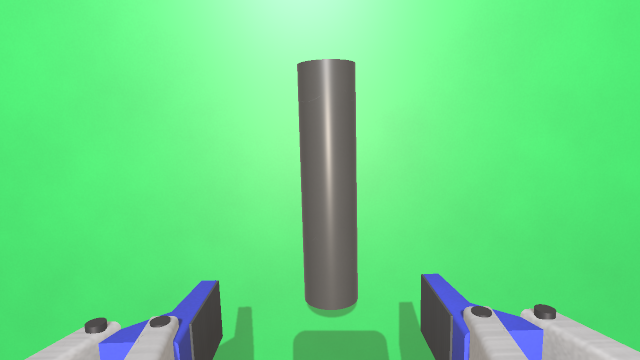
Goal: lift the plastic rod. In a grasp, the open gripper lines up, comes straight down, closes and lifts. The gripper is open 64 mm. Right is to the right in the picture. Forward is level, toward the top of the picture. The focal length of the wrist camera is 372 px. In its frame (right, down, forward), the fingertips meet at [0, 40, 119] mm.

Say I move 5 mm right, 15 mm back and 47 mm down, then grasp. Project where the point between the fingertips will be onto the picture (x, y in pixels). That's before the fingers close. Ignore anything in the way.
[330, 286]

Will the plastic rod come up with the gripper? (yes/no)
yes

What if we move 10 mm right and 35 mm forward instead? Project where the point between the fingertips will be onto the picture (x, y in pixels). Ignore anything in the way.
[352, 198]

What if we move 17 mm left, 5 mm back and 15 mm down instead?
[272, 299]
